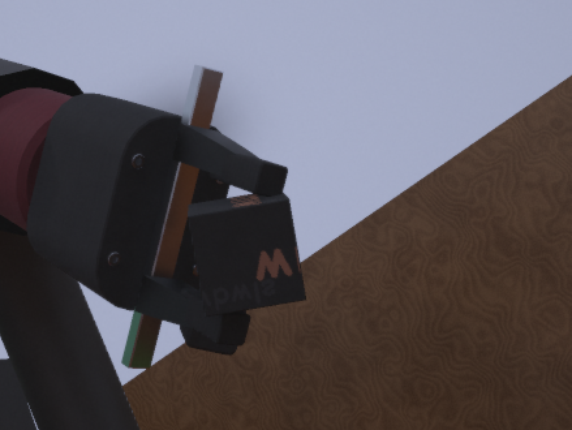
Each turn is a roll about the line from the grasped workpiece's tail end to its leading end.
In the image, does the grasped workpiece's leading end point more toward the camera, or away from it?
Toward
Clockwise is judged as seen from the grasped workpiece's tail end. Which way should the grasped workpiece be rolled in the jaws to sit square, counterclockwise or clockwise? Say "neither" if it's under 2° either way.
Counterclockwise
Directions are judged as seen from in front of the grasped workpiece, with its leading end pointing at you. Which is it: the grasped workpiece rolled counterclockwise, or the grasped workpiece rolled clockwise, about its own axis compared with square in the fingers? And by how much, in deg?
Counterclockwise, 24°
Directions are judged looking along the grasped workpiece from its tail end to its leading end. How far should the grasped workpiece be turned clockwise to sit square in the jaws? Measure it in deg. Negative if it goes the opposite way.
-24
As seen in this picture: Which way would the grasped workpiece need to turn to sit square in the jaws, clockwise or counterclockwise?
Clockwise
